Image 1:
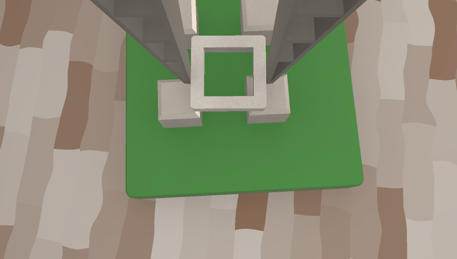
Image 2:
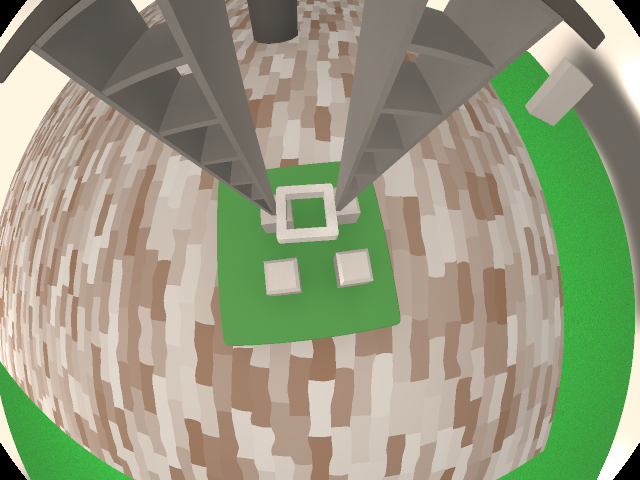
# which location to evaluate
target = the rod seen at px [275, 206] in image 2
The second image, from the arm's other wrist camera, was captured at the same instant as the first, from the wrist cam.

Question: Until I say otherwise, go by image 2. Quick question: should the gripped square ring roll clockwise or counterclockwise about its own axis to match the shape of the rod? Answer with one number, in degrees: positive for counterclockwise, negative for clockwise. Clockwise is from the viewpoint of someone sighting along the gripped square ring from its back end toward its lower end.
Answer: 3
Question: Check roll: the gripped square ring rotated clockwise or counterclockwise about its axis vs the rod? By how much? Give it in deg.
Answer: 3 degrees clockwise
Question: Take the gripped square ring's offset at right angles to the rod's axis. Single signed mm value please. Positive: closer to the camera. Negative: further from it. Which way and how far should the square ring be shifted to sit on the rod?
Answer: -10
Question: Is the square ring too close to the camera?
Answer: Yes.
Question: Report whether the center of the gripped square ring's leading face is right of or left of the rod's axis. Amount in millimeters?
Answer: 15 mm right
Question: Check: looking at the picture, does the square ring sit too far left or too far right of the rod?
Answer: Too far right
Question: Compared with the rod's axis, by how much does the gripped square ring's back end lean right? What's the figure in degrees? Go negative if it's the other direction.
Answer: 1
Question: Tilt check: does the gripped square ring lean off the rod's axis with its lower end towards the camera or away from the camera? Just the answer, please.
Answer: Towards
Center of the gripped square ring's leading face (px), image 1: [228, 75]
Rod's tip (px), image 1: [268, 93]
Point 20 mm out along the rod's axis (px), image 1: [274, 76]
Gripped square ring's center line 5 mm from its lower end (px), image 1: [228, 72]
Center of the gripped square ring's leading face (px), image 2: [306, 215]
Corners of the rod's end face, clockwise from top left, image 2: [262, 197], [286, 194], [288, 216], [263, 220]
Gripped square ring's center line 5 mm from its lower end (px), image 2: [305, 210]
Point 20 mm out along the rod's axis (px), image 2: [268, 189]
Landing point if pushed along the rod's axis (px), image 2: [306, 216]
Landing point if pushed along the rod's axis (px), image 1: [228, 77]
